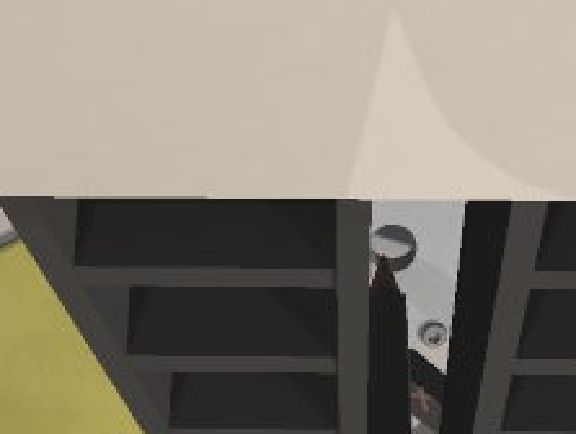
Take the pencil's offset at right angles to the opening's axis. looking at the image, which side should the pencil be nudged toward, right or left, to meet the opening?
right
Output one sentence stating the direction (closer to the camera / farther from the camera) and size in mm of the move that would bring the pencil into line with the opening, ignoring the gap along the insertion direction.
Move it 0.6 mm closer to the camera.
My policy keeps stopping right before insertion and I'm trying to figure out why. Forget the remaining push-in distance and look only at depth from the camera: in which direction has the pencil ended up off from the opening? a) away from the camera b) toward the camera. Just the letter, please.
a
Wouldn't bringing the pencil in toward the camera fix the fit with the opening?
Yes
